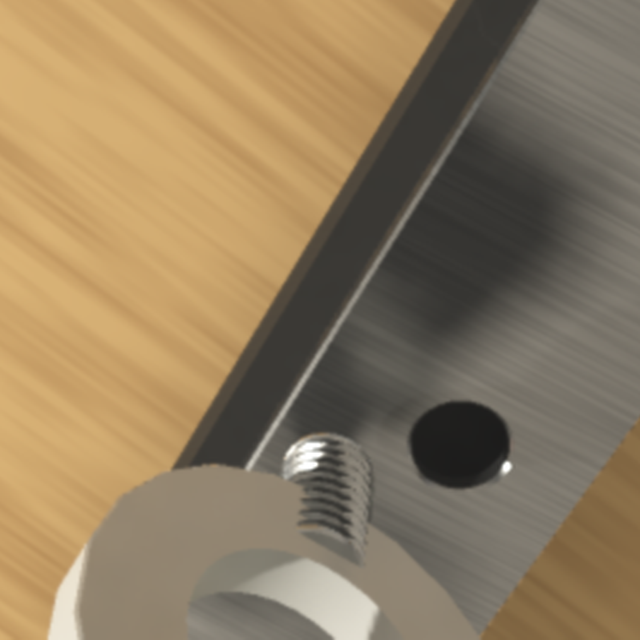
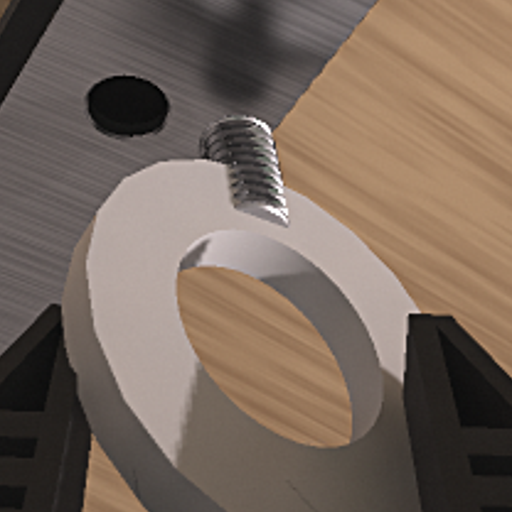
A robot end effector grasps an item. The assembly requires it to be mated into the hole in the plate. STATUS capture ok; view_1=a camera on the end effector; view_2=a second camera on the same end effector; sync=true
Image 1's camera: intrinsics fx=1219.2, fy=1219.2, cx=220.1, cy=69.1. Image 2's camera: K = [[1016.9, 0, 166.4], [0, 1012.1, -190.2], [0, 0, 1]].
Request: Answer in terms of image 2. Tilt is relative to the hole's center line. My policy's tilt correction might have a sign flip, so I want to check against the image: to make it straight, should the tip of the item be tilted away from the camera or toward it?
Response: The tip should be tilted toward the camera.
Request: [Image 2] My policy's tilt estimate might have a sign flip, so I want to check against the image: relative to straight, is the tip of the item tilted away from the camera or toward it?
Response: The tip is tilted away from the camera.
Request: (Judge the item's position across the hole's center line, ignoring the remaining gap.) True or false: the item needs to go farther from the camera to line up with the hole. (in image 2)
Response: True
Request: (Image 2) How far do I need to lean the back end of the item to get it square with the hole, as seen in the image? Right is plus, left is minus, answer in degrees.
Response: -6°
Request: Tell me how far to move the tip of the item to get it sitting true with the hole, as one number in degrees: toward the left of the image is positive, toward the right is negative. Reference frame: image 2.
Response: -6°
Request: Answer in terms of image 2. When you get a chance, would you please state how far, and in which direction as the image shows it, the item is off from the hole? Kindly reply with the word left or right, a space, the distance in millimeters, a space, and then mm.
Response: right 15 mm
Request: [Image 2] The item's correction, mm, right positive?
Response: -15 mm
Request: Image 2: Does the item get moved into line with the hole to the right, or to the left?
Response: left
